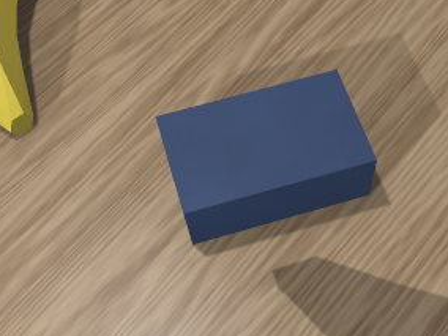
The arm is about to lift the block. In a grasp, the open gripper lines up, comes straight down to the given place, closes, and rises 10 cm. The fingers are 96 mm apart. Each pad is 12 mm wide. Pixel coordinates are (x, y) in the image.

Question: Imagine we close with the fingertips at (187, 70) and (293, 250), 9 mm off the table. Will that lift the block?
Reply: Yes
